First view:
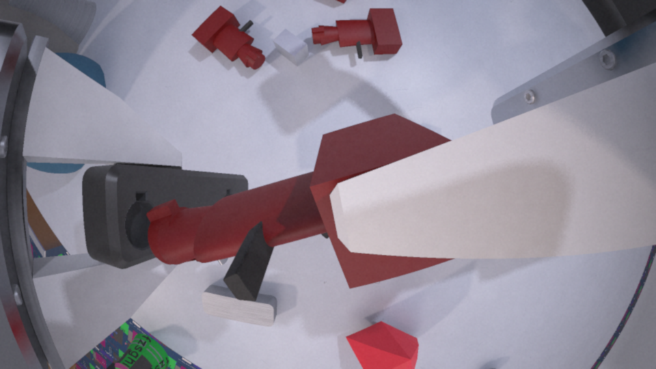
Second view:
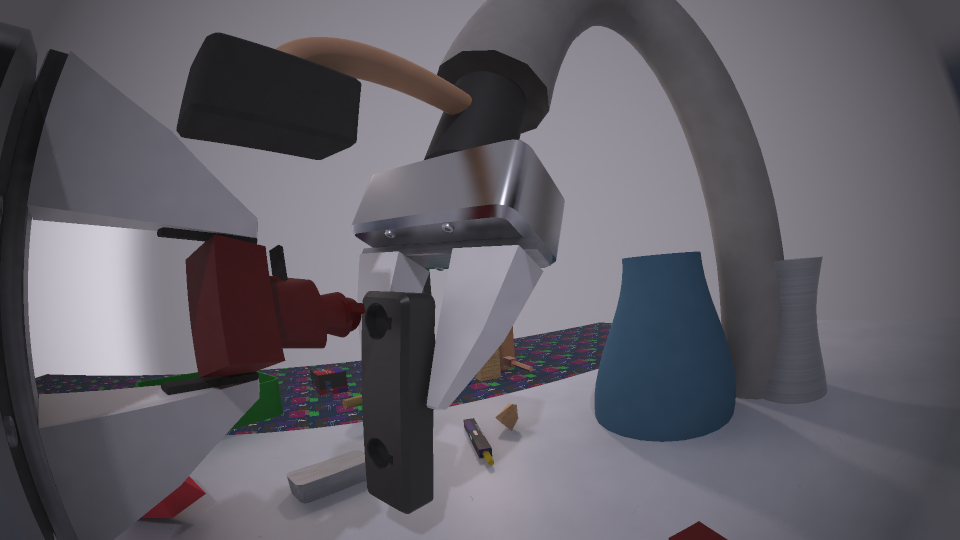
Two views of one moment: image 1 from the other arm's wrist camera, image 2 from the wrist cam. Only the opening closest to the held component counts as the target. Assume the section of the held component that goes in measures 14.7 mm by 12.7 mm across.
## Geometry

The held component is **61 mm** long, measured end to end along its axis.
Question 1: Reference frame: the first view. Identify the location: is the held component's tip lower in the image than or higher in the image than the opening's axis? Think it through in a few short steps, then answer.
Tip at (166, 239), opening at (143, 224)
Gap along the axis ≈ 11.3 mm
Pushed straight in, it lands at (137, 235)
Its miss has a component of 11.1 px toward the bottom of the picture
Scale that way ≈ 3.63 px/mm
Offset = 11.1 / 3.63 = 3.1 mm
So: lower
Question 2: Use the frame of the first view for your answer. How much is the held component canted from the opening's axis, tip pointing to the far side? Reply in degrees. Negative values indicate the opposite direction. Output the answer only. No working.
7
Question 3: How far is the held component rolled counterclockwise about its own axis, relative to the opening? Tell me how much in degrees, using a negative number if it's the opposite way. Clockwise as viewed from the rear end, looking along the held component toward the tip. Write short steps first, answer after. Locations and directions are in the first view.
Across its tip, its midline runs from (152, 215) to (180, 261)
Matched to the opening, that would run from (159, 212) to (174, 266)
So it's rolled about 22° counterclockwise
So: 22
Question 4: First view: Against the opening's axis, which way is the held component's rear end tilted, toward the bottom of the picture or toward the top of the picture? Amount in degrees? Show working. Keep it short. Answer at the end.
Tip at (166, 239)
30 mm back along its center line: (268, 211)
If it were straight, that would be at (278, 251)
The difference has a component of 38.2 px toward the top of the picture
At about 4.99 px/mm, that's 38.2 / 4.99 = 7.7 mm
Its rear end leans asin(7.7 / 30) = 15° that way, so its tip points toward the bottom of the picture
So: up, 15°
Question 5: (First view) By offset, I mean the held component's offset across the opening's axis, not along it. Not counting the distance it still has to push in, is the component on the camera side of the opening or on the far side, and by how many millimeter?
On the camera side, 1.9 mm.
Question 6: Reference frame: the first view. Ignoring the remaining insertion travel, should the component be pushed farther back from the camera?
Yes.
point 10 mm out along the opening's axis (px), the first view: (167, 227)
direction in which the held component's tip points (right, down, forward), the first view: [-0.95, 0.28, 0.14]
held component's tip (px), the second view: (348, 314)
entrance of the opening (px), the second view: (375, 321)
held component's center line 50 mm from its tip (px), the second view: (236, 309)
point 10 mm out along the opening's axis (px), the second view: (355, 322)
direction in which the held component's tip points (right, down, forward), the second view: [0.31, 0.12, 0.94]
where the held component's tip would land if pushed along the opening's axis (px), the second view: (372, 314)
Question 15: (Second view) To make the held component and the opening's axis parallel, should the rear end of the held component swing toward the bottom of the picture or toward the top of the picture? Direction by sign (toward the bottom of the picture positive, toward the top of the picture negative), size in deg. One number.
2
